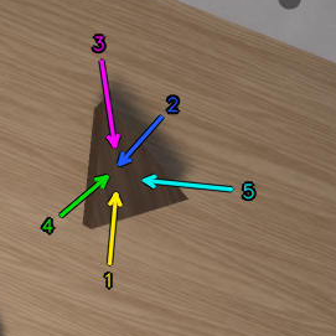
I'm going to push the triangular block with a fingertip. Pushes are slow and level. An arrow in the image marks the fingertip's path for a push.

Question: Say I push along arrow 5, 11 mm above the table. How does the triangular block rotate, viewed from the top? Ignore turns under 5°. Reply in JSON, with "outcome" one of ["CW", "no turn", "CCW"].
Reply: {"outcome": "CW"}
